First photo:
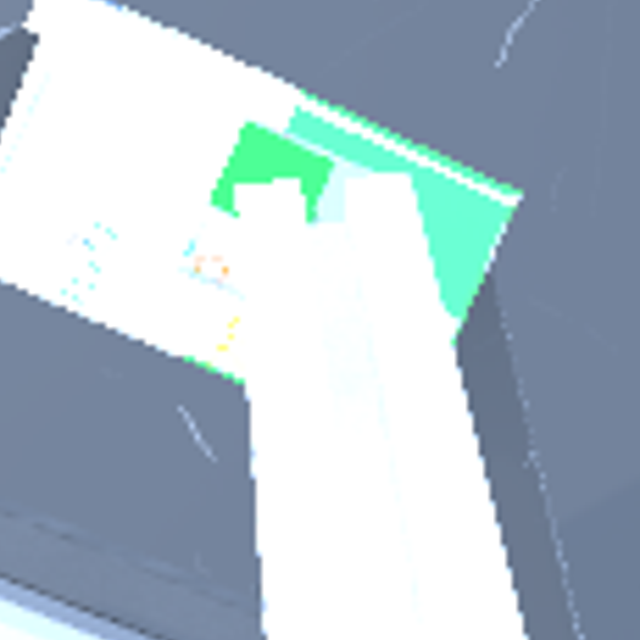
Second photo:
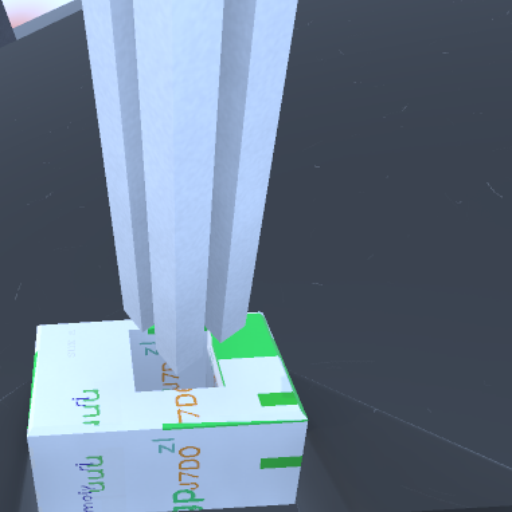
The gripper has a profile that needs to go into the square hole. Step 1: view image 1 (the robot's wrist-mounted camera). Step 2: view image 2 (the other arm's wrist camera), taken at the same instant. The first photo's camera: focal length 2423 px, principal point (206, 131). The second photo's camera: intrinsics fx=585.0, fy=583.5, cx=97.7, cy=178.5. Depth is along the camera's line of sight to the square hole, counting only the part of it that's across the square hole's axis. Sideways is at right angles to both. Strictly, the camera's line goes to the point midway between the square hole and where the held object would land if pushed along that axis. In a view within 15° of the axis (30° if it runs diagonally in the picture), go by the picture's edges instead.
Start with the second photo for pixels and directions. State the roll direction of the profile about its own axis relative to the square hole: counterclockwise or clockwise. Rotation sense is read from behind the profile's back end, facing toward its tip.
Counterclockwise
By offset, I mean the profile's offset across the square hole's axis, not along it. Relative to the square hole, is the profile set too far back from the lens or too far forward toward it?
Too far forward toward the lens, 0.8 mm.
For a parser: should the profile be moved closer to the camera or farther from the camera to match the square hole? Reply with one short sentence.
It should be moved farther from the camera.
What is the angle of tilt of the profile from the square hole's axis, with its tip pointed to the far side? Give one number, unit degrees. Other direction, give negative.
20
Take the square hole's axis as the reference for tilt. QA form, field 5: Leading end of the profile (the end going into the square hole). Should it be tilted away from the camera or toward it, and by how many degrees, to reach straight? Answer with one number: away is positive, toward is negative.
-20°
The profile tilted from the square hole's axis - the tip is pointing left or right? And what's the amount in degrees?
Right, 1°
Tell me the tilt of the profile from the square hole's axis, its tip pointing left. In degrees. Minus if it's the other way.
-1
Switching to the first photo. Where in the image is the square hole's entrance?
(287, 226)
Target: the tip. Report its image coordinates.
(325, 258)
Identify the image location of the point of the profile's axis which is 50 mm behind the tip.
(371, 556)
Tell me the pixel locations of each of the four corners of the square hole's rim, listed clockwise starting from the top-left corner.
(247, 114), (396, 182), (326, 337), (176, 271)
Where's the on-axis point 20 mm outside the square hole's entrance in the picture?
(348, 256)
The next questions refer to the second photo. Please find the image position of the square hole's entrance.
(174, 356)
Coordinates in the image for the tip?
(183, 317)
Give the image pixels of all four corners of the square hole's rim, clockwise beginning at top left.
(128, 330), (208, 325), (225, 386), (135, 392)
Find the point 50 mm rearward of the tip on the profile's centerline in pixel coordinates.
(184, 96)
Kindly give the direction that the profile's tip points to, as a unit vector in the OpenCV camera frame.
[0.10, 0.68, 0.73]
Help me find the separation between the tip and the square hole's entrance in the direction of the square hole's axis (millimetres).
10.0 mm
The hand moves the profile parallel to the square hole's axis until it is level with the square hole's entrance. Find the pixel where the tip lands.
(182, 360)
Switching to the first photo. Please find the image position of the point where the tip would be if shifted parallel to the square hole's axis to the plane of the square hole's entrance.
(296, 243)
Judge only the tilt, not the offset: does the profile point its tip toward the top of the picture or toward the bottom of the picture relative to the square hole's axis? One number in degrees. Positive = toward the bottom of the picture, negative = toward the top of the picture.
-20
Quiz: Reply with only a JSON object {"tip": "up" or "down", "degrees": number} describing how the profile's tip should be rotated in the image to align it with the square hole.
{"tip": "down", "degrees": 20}
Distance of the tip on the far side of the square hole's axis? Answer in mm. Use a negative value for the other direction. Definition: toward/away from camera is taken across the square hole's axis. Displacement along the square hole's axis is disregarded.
1.5
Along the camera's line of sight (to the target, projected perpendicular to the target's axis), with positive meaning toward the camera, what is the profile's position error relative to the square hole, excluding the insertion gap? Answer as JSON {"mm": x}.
{"mm": -1.5}
